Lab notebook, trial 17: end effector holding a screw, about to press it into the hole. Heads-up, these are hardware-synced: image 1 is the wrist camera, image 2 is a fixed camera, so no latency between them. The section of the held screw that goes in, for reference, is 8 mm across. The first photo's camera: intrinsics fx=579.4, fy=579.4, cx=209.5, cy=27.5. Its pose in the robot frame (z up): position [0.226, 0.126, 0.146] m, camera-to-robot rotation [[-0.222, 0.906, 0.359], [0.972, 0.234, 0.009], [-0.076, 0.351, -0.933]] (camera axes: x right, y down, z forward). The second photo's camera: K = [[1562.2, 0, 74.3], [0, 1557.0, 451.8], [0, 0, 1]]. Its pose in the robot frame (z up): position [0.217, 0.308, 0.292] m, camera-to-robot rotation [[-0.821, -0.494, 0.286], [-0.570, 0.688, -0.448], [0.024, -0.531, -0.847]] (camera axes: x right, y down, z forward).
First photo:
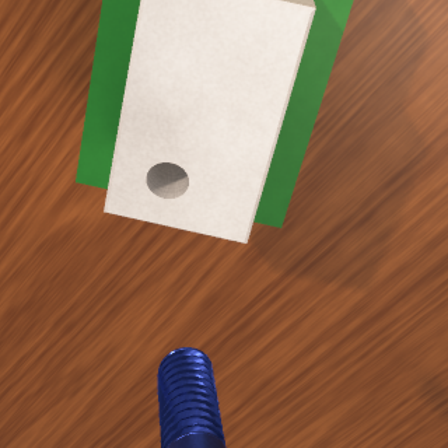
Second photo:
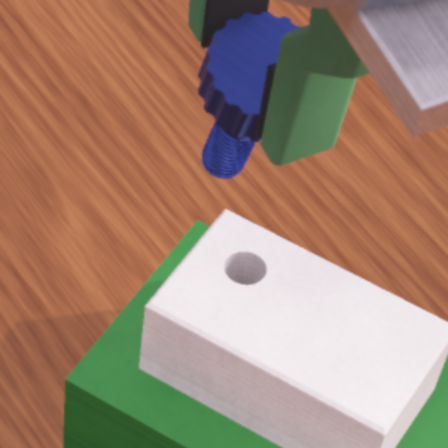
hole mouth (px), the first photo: (167, 180)
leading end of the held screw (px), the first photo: (184, 370)
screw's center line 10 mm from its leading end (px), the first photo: (191, 429)
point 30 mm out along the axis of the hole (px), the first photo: (138, 301)
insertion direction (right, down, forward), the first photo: [0.08, -0.35, 0.93]
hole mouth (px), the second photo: (245, 268)
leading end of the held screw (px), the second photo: (222, 159)
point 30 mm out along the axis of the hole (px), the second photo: (264, 163)
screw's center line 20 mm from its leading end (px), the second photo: (249, 102)
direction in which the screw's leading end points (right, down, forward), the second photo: [-0.13, 0.29, 0.95]
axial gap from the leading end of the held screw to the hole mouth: 35.9 mm
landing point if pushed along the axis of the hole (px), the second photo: (203, 286)
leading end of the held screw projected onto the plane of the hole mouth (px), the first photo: (205, 208)
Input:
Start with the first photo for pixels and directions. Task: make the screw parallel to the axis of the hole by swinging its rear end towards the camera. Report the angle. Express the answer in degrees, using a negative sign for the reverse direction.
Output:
-13
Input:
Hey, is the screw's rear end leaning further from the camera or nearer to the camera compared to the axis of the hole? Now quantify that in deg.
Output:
13° nearer
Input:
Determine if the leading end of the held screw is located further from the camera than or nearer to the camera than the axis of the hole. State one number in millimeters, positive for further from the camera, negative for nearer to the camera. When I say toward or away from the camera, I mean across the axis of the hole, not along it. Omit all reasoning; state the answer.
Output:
4.8
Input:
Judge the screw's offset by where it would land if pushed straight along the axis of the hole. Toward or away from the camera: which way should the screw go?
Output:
Toward the camera
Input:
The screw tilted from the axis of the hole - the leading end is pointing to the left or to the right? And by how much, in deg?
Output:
9° left
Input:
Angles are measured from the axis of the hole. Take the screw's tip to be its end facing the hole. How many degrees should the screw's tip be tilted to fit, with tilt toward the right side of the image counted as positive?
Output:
9°
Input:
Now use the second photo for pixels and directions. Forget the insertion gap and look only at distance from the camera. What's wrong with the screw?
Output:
Too close to the camera.
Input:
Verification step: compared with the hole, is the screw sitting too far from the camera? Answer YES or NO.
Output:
NO
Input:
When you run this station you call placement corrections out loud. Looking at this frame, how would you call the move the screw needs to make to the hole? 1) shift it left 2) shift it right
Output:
2
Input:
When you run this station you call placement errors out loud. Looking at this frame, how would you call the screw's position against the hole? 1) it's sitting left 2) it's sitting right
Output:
1
